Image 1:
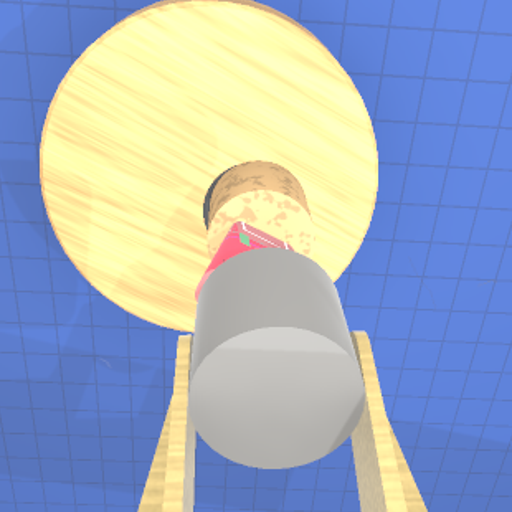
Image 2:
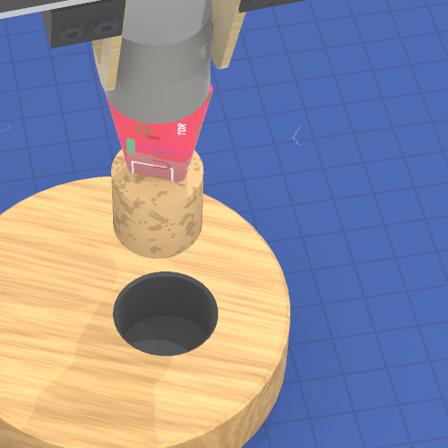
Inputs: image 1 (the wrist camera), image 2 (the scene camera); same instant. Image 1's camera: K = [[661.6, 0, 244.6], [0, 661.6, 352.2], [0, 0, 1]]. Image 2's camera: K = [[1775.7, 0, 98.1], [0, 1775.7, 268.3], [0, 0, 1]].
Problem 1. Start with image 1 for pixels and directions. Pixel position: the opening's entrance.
(253, 212)
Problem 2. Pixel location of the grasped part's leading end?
(258, 207)
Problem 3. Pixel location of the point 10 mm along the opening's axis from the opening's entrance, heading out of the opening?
(254, 224)
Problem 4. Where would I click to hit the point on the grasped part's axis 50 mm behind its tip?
(266, 294)
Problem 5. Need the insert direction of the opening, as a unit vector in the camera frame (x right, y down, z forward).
[-0.02, -0.54, 0.84]
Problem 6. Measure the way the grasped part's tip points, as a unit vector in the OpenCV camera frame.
[-0.02, -0.54, 0.84]
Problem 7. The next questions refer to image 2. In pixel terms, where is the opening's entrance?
(165, 313)
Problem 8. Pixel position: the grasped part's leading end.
(157, 225)
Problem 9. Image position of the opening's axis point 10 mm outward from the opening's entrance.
(165, 292)
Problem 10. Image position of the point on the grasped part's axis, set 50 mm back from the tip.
(157, 105)
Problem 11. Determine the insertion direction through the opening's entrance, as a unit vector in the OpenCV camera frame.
[0.03, 0.61, 0.79]
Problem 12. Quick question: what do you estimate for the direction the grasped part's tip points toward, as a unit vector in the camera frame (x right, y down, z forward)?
[0.03, 0.61, 0.79]
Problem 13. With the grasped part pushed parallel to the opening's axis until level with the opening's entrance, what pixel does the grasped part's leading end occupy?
(157, 282)
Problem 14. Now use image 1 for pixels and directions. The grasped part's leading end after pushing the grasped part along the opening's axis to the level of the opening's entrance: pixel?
(255, 175)
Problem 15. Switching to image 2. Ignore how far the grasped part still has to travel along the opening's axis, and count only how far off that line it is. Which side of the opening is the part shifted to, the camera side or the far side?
The far side, 11.3 mm.
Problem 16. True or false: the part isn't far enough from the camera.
False
